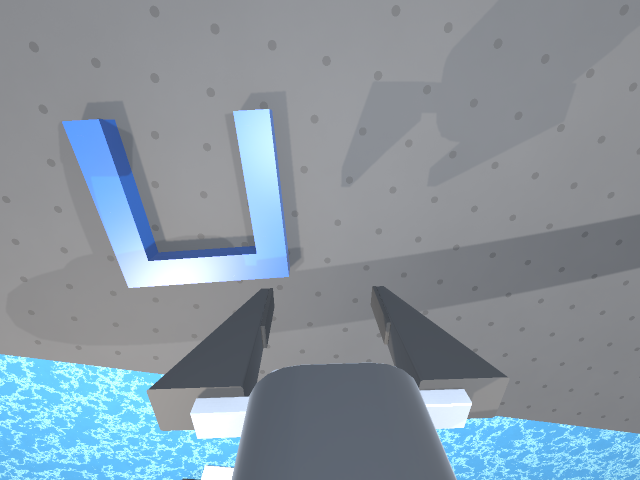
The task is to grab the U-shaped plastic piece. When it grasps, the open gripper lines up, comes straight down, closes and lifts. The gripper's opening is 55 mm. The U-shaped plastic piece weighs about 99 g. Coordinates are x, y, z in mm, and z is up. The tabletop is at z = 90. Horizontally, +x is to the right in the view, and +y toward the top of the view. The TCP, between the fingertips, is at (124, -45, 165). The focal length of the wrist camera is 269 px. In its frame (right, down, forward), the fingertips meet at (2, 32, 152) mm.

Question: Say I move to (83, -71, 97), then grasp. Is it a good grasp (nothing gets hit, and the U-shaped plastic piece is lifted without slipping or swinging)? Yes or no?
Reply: No
